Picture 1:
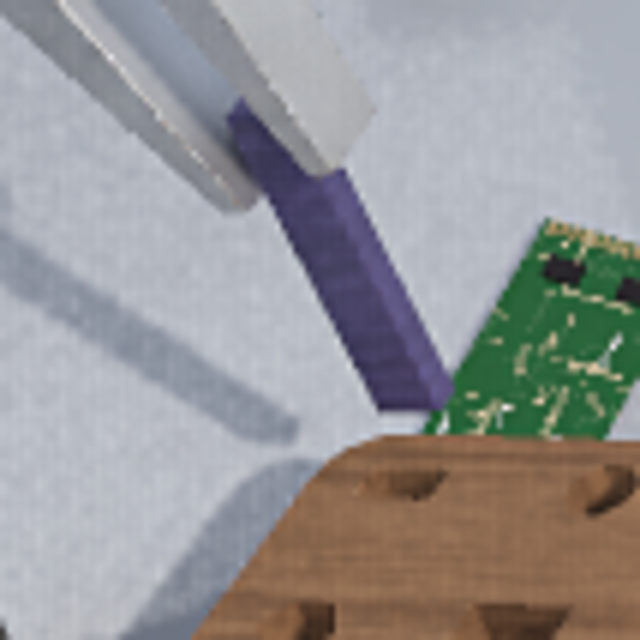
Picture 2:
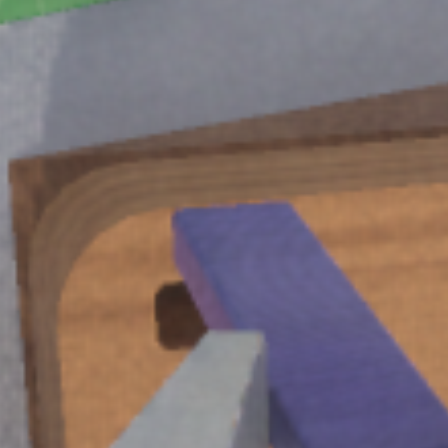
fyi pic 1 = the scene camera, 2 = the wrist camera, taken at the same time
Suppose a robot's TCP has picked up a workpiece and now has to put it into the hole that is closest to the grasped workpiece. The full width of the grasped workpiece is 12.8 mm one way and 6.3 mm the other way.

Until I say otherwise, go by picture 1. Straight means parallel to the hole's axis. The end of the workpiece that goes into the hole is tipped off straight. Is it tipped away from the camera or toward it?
away
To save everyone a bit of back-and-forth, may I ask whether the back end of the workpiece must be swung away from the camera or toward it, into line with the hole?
Away
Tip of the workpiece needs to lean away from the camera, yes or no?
No
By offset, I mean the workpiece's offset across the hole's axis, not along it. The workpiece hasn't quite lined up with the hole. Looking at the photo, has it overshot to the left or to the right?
It has overshot to the right.
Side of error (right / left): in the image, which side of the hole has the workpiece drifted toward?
Right
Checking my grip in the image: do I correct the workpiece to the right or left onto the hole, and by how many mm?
Left, 7 mm
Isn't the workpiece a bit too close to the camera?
No
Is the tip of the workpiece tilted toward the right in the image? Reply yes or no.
yes
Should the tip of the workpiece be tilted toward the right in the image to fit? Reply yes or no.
no
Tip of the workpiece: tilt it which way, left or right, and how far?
4.5° to the left
